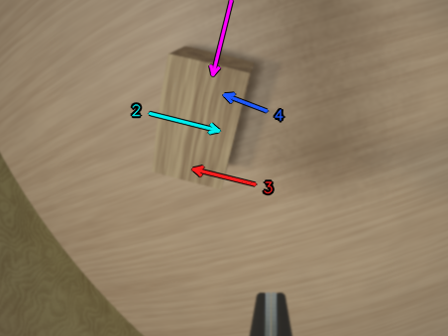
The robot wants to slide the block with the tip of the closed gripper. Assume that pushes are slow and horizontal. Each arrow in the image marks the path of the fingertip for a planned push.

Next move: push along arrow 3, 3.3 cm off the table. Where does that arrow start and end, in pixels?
From [254, 184] to [193, 169]

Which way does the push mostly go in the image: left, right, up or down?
left

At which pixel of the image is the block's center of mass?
[201, 116]

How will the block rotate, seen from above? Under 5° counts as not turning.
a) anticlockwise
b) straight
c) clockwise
c
